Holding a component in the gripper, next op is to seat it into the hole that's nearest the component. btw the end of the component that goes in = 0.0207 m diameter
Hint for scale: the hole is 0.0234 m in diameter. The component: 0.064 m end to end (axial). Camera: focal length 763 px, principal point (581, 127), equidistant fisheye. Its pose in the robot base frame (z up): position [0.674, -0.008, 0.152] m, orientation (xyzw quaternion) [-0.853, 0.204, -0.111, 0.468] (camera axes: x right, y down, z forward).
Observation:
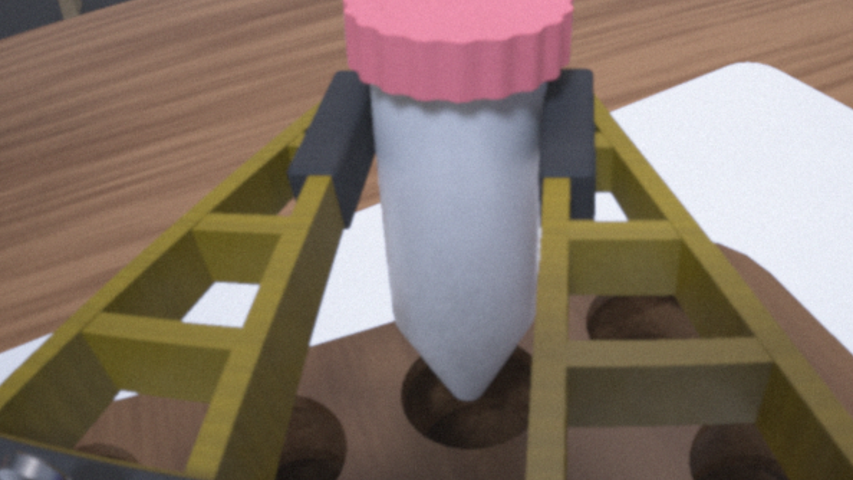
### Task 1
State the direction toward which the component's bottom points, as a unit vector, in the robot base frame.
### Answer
[-0.08, -0.01, -1.00]
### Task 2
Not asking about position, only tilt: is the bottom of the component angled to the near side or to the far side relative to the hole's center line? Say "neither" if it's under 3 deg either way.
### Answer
neither
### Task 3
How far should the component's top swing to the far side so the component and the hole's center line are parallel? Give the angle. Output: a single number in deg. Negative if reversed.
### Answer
-2
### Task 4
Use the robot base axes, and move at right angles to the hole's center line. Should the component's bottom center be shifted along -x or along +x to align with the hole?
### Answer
+x
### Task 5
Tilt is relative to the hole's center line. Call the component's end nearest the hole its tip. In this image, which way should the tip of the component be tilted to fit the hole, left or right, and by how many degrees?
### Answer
Right, 4 degrees
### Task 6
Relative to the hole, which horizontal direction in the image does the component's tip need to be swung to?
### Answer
Right
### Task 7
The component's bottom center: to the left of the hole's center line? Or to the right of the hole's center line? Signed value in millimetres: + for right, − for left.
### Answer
-0.8
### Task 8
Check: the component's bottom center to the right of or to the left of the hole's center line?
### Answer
Left
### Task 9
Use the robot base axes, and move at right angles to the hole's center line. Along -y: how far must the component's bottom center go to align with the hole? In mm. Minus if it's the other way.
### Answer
0.3
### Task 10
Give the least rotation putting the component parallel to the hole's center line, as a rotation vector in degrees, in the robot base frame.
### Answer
[1, -5, 0]
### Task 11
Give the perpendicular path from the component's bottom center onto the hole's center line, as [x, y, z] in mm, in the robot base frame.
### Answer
[0.7, -0.3, 0.0]
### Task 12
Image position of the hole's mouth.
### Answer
(472, 389)
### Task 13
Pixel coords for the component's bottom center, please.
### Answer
(467, 388)
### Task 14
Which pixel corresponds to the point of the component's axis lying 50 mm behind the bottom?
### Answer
(459, 110)
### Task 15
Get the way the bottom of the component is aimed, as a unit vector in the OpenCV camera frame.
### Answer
[-0.07, 0.87, 0.50]
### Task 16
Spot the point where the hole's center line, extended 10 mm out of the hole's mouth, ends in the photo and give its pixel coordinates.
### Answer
(466, 348)
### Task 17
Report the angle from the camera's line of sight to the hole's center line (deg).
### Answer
38 deg
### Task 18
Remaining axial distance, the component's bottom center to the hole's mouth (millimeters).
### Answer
0.4 mm
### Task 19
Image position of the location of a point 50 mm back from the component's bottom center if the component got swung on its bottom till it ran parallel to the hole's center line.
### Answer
(427, 119)
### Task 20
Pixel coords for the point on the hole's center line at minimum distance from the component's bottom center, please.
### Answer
(472, 387)
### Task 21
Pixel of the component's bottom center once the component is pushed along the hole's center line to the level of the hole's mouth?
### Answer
(468, 389)
